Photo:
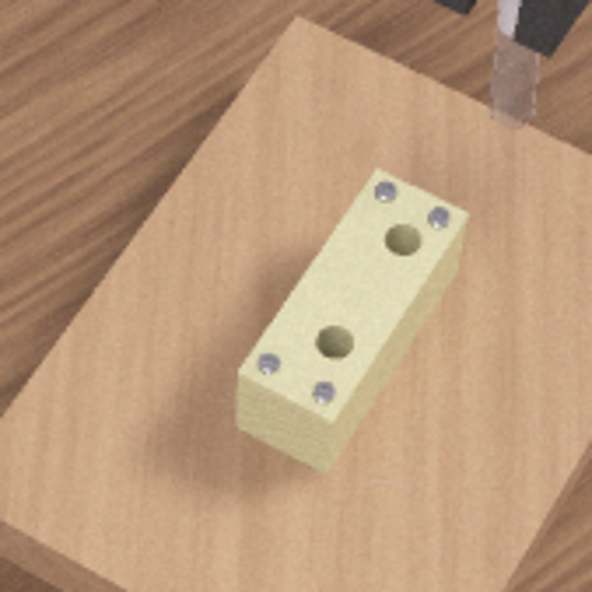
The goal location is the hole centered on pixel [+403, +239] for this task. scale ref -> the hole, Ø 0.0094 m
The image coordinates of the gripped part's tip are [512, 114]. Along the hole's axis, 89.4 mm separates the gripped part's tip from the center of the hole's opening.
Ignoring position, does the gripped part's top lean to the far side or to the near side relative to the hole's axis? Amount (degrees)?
Far side, 3.5°
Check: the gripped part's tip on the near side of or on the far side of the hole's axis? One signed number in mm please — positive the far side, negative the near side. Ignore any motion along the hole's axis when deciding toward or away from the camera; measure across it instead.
-26
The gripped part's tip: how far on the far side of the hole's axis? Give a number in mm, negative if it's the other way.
-26
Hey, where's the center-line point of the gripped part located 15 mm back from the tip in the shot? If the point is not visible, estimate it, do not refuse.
[516, 62]
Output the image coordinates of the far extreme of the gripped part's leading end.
[514, 100]
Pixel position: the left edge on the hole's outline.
[384, 236]
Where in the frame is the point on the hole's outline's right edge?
[422, 243]
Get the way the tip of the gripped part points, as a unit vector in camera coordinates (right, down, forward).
[0.07, 0.49, 0.87]
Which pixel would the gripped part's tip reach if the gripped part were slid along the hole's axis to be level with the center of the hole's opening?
[461, 342]
